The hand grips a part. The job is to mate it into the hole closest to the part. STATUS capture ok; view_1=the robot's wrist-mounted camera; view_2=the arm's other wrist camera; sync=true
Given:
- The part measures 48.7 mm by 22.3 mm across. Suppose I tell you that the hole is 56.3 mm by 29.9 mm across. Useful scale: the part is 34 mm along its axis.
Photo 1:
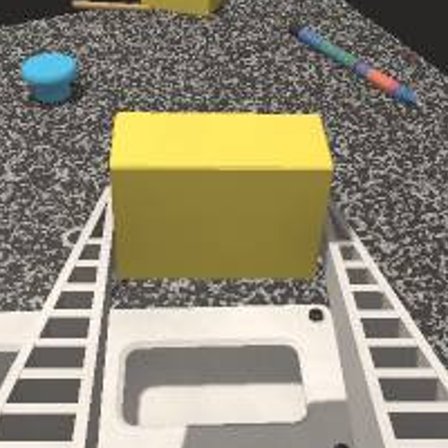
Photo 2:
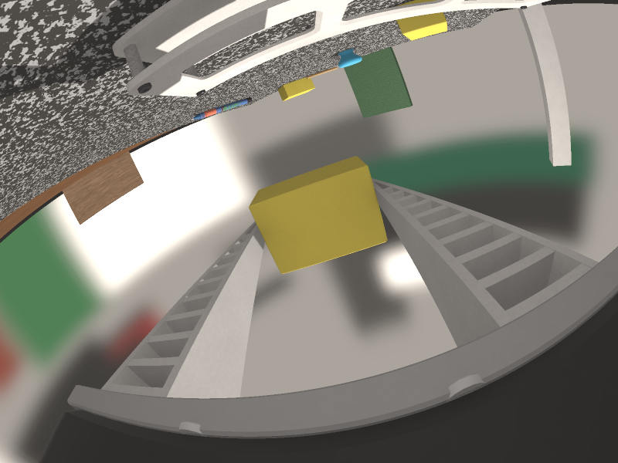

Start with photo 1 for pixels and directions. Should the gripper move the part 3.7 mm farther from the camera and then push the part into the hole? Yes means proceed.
No. Tilt the part's tail end 2 deg left, pivoting on its leading end. Then make that move, and slide it straight in.
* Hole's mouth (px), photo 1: (213, 380)
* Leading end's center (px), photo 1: (214, 249)
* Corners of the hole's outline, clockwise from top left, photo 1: (126, 345), (297, 341), (309, 418), (120, 423)
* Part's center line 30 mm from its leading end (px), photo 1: (219, 153)
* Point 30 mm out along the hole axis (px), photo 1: (213, 315)
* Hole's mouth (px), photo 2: (251, 49)
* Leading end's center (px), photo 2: (306, 178)
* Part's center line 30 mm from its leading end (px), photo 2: (328, 239)
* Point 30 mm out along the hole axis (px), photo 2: (280, 112)
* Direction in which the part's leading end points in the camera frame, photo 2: [-0.34, -0.86, -0.39]
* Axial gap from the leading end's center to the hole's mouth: 59.0 mm
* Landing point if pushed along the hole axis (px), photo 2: (249, 47)
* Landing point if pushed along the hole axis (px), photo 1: (214, 390)
